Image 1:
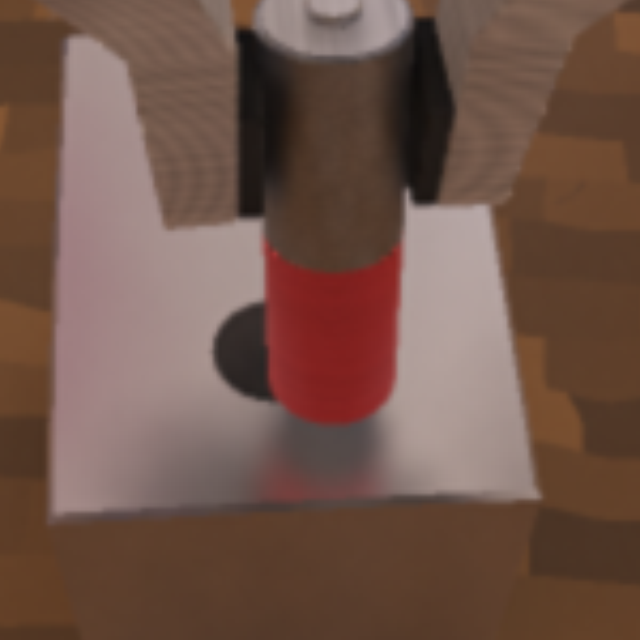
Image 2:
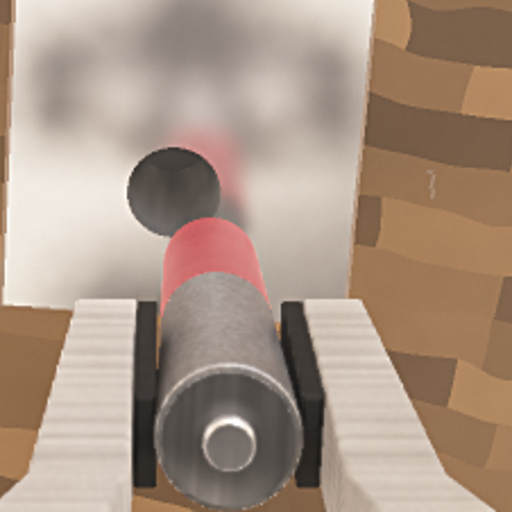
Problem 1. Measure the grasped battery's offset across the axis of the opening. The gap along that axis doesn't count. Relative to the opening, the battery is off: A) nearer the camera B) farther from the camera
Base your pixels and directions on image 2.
B

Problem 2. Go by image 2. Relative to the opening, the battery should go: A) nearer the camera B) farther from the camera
A

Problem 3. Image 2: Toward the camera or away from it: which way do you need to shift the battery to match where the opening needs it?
Toward

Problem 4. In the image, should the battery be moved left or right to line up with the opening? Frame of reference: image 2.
Left

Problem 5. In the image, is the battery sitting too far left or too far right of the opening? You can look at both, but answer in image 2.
Right

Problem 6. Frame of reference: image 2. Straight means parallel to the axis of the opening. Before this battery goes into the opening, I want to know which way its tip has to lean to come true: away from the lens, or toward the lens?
Toward the lens

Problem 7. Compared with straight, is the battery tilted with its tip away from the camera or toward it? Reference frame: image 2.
It's tilted with its tip away from the camera.

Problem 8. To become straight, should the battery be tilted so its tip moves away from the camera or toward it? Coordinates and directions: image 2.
It should be tilted so its tip moves toward the camera.
